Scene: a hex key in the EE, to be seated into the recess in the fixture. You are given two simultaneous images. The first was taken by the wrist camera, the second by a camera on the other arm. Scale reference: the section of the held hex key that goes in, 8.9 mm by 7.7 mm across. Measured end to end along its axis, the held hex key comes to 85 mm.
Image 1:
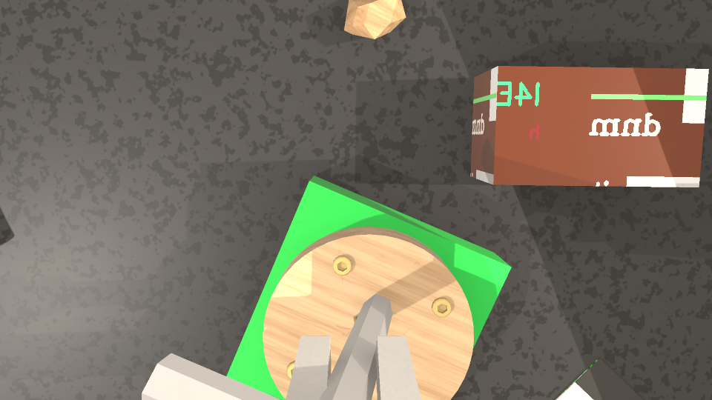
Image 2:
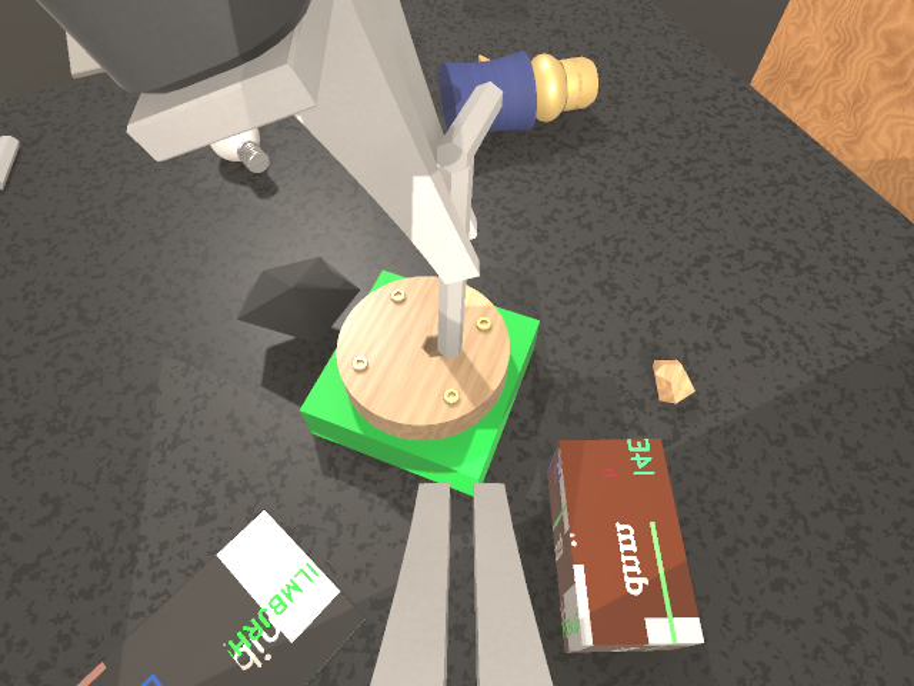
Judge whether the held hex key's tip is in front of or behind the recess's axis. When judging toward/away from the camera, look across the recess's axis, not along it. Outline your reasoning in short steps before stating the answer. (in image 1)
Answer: Image 1: tip at (378, 308), recess at (370, 323)
Image 2: tip at (449, 349), recess at (436, 345)
Let g be the gap along the axis, d the offset away from image 1's camera, and s the offset to the right in image 1
s ≈ 2.9 mm
In image 1 it looks -4.3 mm out along the axis: 0.33 g + 0.94 d - 0.02 s = -4.3
In image 2 it looks -1.9 mm out along the axis: 0.52 g - 0.05 d - 0.85 s = -1.9
Solving: g = 0.6 mm, d = -4.7 mm
Final answer: In front

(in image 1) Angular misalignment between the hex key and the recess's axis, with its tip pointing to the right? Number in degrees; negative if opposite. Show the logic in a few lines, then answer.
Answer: Tip at (378, 308)
50 mm back along its center line: (355, 373)
If it were straight, that would be at (389, 384)
The difference has a component of 32.5 px to the left
At about 4.91 px/mm, that's 32.5 / 4.91 = 6.6 mm
Its rear end leans asin(6.6 / 50) = 8° that way, so its tip points to the right
Final answer: 8

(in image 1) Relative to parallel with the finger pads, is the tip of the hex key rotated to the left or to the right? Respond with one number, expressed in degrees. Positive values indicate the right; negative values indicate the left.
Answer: 8

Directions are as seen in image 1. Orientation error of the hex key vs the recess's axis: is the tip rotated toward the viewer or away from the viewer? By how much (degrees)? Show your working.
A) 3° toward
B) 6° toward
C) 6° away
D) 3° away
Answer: Tip at (378, 308)
50 mm back along its center line: (355, 373)
If it were straight, that would be at (389, 384)
The difference has a component of 13.5 px toward the viewer
At about 4.69 px/mm, that's 13.5 / 4.69 = 2.9 mm
Its rear end leans asin(2.9 / 50) = 3° that way, so its tip points away from the viewer
Final answer: D
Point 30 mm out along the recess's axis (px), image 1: (373, 366)
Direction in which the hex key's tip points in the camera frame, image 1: [0.13, -0.07, 0.99]
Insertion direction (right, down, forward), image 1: [0.00, -0.11, 0.99]
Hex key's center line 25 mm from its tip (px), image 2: (451, 302)
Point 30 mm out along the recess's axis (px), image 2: (432, 296)
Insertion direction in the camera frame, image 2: [-0.01, 0.53, 0.85]
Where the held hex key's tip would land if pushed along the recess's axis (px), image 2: (449, 350)
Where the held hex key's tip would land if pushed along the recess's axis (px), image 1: (378, 307)

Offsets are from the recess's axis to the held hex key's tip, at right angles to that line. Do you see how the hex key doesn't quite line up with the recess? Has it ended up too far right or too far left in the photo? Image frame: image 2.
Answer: It's ended up too far right.
